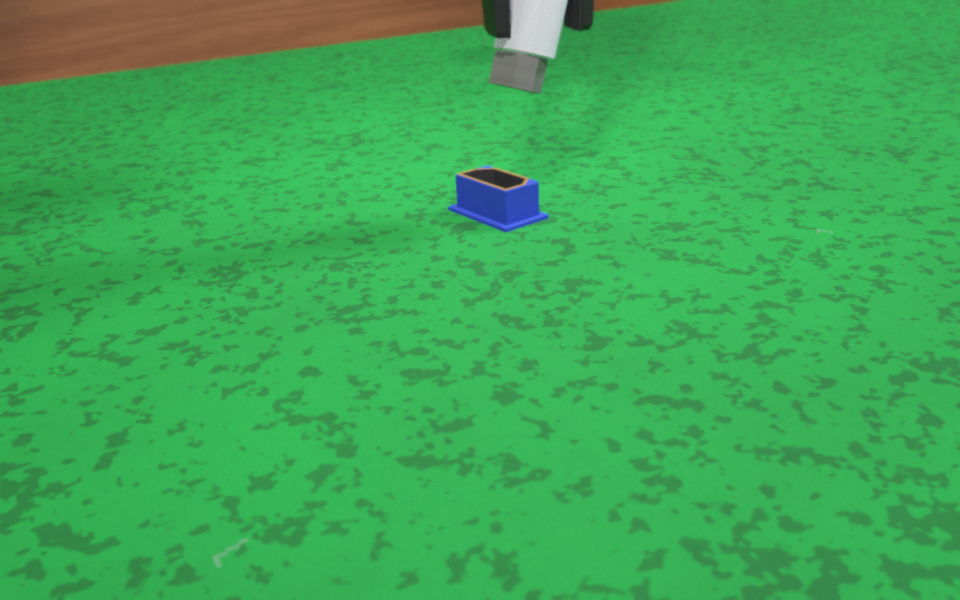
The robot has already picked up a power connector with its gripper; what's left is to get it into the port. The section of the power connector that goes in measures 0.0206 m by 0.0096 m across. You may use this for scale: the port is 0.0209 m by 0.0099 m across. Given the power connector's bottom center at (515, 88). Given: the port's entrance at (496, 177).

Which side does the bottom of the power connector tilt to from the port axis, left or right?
Left
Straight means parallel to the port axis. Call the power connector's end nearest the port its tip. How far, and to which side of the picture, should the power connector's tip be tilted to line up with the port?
15° to the right
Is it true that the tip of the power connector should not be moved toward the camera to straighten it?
Yes
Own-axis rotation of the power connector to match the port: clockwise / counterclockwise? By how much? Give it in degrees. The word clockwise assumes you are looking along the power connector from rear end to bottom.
Counterclockwise, 22°
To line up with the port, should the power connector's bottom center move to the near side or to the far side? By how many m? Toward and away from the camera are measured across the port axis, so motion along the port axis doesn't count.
Far side, 0.0021 m
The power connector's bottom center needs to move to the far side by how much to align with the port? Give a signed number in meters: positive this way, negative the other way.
0.0021
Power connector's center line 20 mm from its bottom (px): (531, 15)
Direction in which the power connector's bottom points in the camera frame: [-0.21, 0.95, 0.23]
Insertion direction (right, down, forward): [0.05, 0.91, 0.42]
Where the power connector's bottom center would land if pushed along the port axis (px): (518, 178)
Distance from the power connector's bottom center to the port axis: 0.0068 m
